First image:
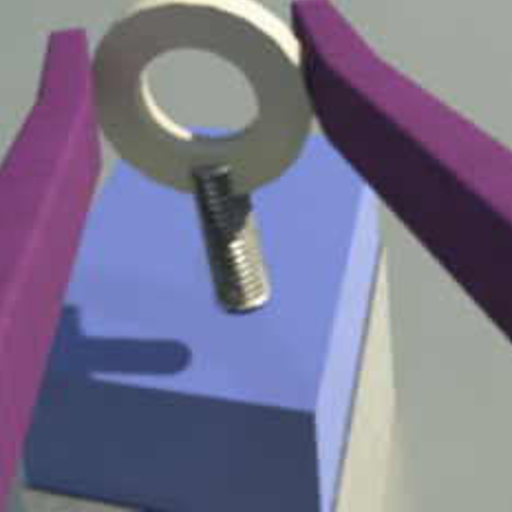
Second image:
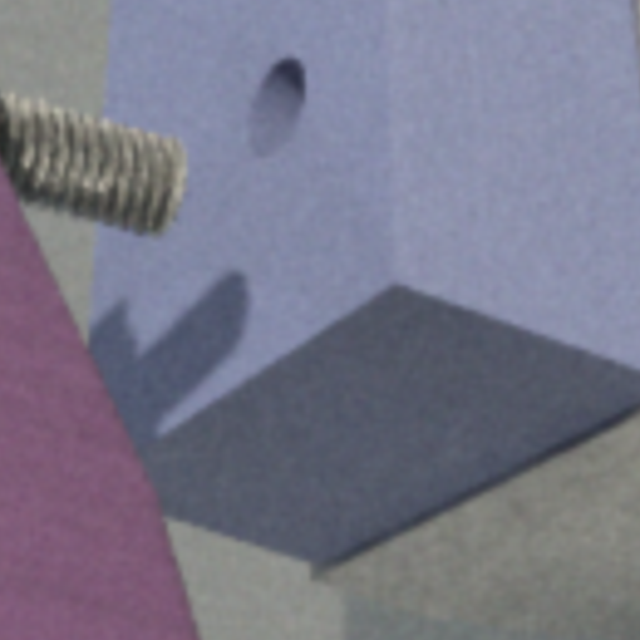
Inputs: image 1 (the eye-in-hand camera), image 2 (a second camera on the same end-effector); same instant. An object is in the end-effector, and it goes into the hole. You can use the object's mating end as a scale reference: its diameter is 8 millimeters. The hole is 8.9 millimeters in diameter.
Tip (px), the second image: (167, 189)
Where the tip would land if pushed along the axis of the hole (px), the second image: (308, 239)
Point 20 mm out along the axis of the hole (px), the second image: (61, 27)
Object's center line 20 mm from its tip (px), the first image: (217, 176)
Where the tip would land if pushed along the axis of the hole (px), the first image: (248, 361)
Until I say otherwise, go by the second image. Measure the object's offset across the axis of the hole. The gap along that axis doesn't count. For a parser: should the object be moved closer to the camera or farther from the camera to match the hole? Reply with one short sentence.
It should be moved farther from the camera.
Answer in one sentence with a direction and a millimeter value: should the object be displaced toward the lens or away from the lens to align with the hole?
It should be displaced 12.3 mm away from the lens.
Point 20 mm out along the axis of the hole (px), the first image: (228, 190)
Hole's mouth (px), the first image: (237, 296)
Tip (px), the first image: (242, 293)
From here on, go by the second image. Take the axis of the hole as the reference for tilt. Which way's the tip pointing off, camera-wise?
Toward the camera.
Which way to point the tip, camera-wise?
Away from the camera.
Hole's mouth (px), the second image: (276, 107)
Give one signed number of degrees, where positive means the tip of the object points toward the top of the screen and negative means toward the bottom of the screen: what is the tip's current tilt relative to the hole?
4.5
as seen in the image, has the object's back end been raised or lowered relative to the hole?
it's been lowered.
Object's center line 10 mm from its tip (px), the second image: (44, 156)
